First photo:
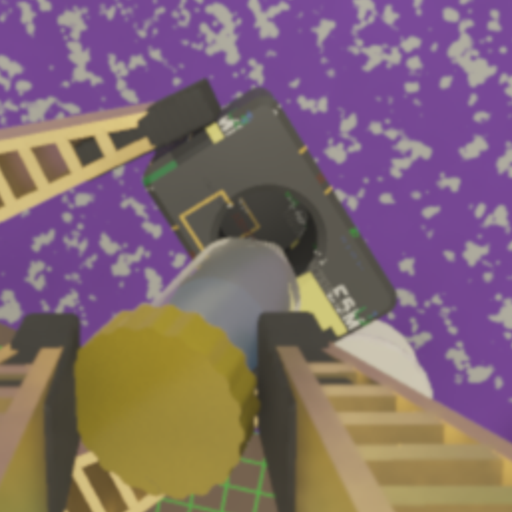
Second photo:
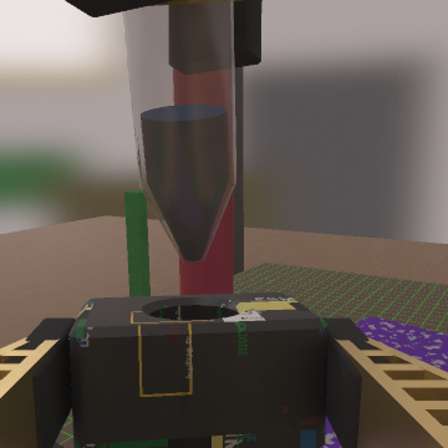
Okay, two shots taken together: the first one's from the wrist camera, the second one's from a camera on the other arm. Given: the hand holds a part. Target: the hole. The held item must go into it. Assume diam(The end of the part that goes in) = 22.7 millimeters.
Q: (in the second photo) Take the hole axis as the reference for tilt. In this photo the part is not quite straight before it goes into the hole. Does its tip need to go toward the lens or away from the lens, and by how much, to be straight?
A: Toward the lens, 19.2°
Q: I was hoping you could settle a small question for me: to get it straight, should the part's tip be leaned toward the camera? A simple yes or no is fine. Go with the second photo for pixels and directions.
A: Yes
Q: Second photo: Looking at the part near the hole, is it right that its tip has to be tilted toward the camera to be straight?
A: Yes
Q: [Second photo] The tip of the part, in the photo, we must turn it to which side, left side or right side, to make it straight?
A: left
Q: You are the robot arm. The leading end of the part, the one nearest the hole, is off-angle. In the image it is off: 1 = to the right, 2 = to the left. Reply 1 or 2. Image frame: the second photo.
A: 1
